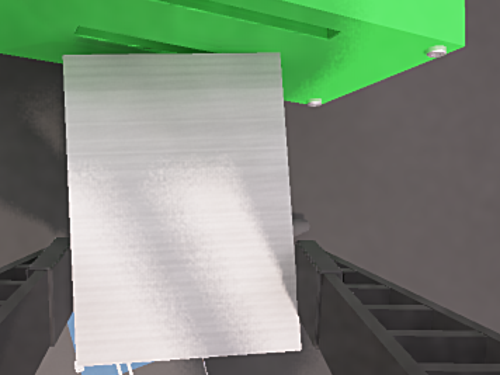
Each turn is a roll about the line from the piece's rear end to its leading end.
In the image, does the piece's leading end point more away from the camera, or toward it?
away

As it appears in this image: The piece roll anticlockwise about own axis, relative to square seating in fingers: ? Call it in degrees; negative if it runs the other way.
-6

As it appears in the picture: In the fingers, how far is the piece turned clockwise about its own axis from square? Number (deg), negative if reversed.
6
